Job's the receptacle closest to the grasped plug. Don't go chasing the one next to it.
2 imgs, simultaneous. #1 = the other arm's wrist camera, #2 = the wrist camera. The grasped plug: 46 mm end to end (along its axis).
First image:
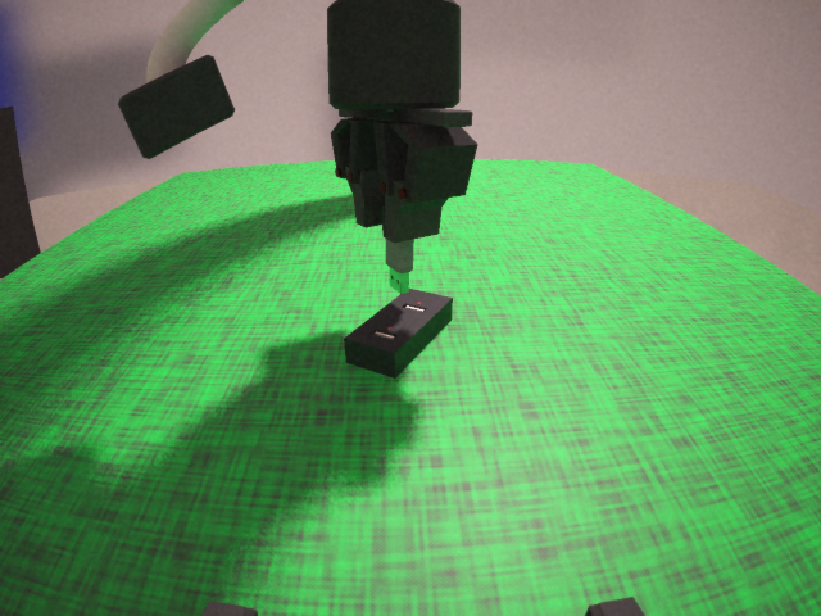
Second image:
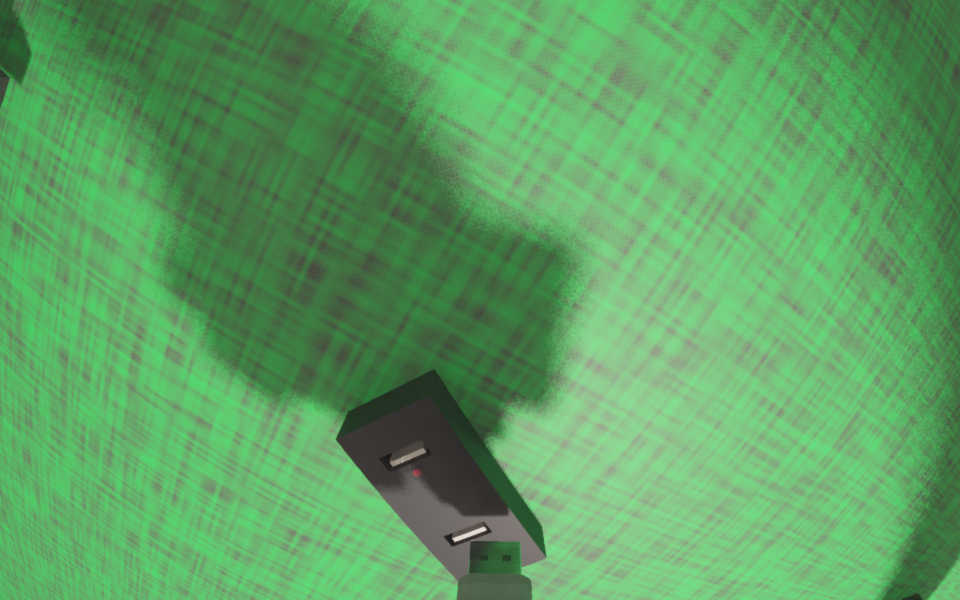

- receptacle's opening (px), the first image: [414, 307]
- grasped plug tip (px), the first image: [398, 289]
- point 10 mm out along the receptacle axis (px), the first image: [414, 289]
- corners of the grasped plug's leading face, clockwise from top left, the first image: [388, 285], [396, 283], [408, 292], [401, 294]
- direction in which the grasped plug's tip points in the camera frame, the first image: [-0.03, 0.88, 0.47]
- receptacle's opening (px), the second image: [467, 534]
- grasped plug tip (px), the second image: [495, 546]
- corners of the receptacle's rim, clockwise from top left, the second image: [442, 536], [483, 521], [492, 532], [452, 546]
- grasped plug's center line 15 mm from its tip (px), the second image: [494, 594]
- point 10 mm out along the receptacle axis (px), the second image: [466, 562]
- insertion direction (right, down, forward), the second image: [0.00, -0.31, 0.95]
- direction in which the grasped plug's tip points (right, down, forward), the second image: [0.03, -0.33, 0.94]
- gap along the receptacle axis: 8.8 mm
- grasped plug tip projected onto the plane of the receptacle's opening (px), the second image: [494, 522]
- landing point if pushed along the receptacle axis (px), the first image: [399, 304]

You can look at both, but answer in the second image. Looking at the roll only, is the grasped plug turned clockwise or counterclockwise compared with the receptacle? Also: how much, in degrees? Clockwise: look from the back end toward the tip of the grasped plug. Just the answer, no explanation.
clockwise, 29°

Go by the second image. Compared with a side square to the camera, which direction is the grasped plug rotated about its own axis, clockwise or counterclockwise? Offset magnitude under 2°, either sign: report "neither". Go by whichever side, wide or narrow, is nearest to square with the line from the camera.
neither

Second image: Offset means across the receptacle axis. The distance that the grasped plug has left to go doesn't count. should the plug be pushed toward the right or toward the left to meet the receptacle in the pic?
toward the left

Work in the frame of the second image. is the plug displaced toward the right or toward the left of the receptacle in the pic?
toward the right

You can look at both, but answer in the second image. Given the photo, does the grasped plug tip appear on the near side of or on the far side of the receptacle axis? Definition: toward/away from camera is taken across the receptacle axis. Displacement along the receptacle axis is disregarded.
near side
